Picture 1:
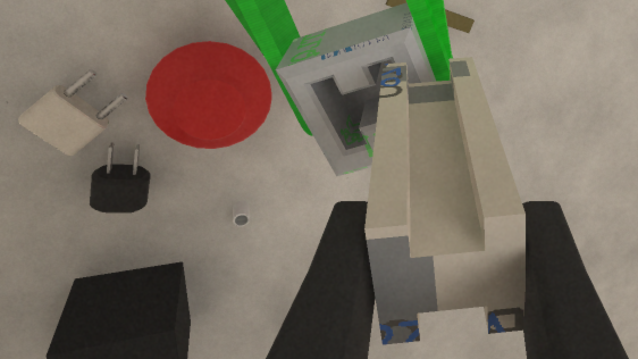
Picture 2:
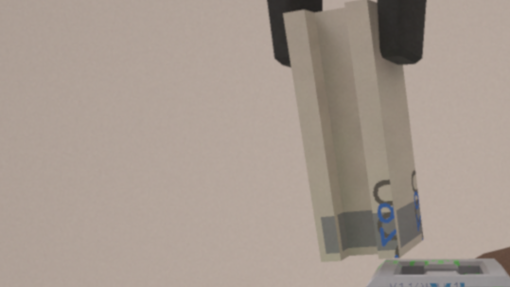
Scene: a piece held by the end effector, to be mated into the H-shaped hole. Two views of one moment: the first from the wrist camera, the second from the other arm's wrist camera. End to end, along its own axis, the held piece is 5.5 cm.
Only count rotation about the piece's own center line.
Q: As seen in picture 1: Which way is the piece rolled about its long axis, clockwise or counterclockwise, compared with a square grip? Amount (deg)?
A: Counterclockwise, 3°
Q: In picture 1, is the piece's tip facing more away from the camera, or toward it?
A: Away
